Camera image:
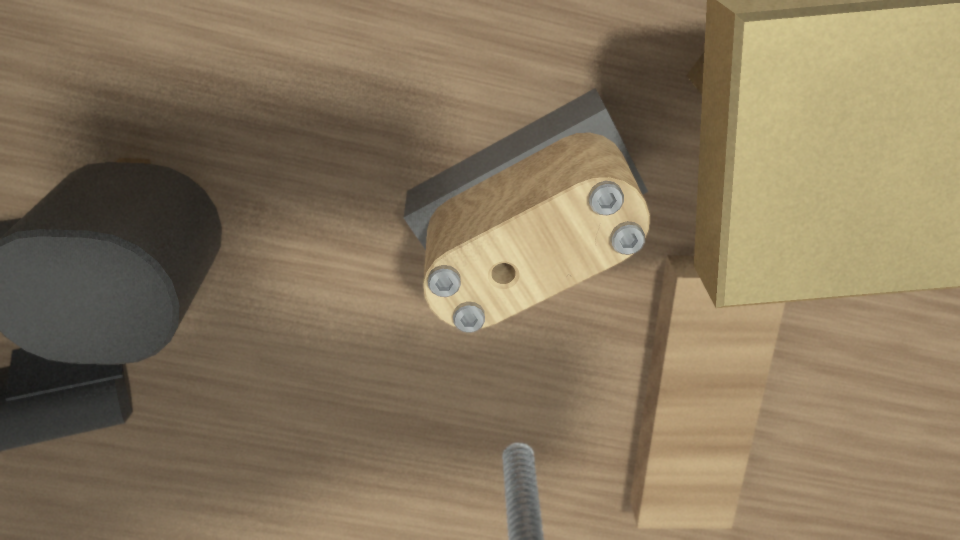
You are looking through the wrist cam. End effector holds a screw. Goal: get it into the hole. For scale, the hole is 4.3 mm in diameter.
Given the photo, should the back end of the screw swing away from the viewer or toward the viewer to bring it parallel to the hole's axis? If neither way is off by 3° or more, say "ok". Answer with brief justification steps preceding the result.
Tip at [518, 453]
10 mm back along its center line: [523, 513]
If it were straight, that would be at [523, 514]
The difference has a component of 0.1 px toward the viewer
At about 6.44 px/mm, that's 0.1 / 6.44 = 0.0 mm
Its back end leans asin(0.0 / 10) = 0° that way
Answer: ok
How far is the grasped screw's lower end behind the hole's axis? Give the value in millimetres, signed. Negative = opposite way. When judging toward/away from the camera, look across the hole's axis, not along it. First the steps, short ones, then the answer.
Tip at [518, 453], hole at [503, 275]
Gap along the axis ≈ 49.0 mm
Pushed straight in, it lands at [499, 264]
Its miss has a component of 11.8 px toward the viewer
Scale that way ≈ 4.95 px/mm
Offset = 11.8 / 4.95 = 2.4 mm
Answer: -2.4
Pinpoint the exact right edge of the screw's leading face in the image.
[533, 452]
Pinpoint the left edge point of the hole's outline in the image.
[491, 276]
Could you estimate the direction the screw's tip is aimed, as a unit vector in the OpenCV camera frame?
[-0.02, -0.48, 0.87]
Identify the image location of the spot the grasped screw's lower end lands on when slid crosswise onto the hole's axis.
[523, 467]
